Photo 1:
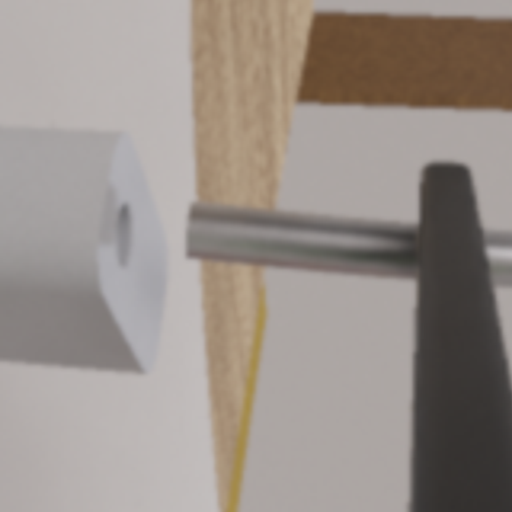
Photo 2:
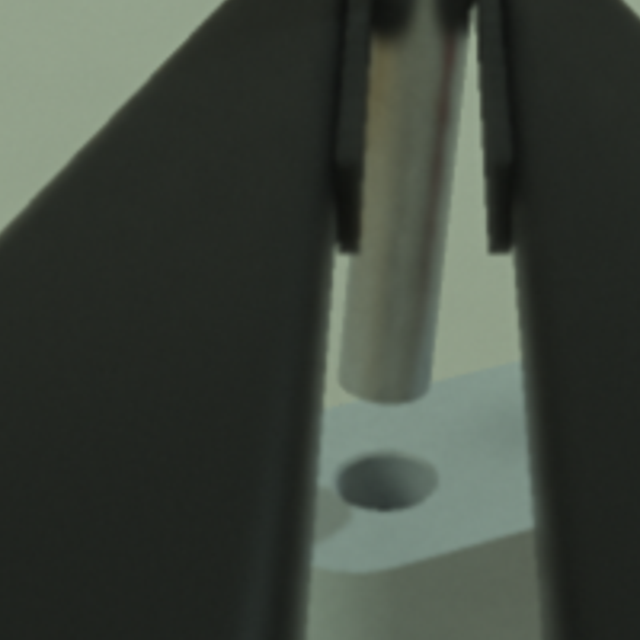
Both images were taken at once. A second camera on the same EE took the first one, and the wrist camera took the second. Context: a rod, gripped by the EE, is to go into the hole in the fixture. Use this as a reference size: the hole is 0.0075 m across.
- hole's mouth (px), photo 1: (124, 235)
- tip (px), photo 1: (189, 229)
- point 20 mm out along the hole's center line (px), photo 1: (288, 243)
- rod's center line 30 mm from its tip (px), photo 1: (434, 253)
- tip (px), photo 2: (384, 380)
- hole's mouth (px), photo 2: (385, 479)
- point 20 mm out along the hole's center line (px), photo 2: (383, 246)
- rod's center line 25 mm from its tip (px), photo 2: (415, 74)
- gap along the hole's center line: 7.7 mm
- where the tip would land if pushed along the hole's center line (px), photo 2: (384, 467)
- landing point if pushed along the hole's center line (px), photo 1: (127, 226)
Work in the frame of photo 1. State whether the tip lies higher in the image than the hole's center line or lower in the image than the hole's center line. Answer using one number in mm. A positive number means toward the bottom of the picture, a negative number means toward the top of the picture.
-1.1
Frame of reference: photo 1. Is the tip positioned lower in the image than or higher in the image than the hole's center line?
higher
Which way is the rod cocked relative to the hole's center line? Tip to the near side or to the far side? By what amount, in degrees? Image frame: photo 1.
near side, 5°
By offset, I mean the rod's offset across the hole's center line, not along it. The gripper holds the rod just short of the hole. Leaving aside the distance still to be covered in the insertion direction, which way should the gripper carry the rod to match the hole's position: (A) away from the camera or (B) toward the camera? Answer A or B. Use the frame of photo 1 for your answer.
B
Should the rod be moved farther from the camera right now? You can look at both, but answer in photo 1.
No
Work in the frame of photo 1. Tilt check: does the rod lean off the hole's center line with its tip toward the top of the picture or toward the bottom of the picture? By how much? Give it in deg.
up, 3°
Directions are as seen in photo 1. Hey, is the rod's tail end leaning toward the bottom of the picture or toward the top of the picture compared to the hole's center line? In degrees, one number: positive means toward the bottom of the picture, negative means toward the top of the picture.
+3
